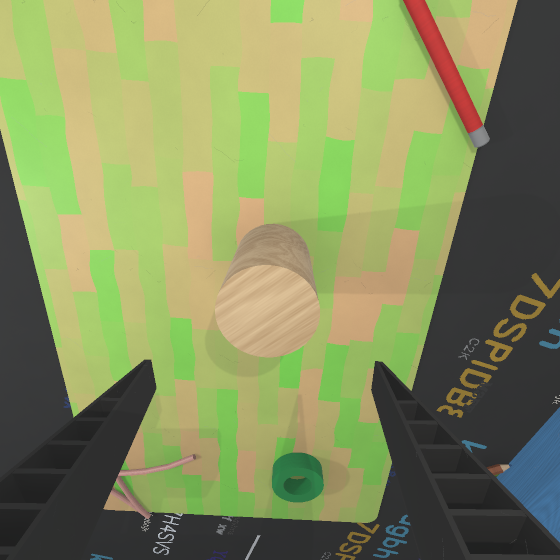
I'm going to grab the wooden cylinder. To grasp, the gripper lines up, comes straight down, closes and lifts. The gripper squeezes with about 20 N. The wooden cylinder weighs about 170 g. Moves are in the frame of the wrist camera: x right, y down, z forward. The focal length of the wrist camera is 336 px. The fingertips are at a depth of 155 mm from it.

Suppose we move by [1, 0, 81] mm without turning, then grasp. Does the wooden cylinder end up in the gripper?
No

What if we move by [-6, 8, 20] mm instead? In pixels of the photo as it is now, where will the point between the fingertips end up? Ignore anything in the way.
[254, 379]

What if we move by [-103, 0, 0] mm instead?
[39, 375]
